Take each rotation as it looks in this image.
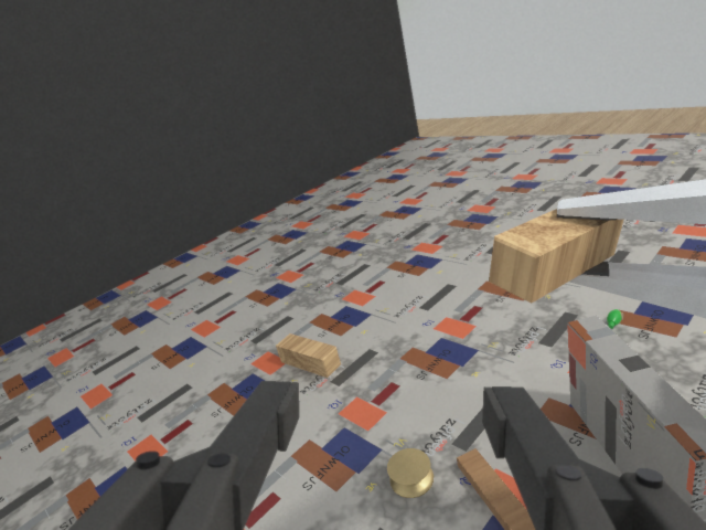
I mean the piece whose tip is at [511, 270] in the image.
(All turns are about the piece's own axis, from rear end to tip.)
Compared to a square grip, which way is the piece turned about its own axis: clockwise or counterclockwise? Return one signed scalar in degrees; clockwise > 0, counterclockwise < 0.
8
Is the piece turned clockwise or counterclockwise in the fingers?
clockwise
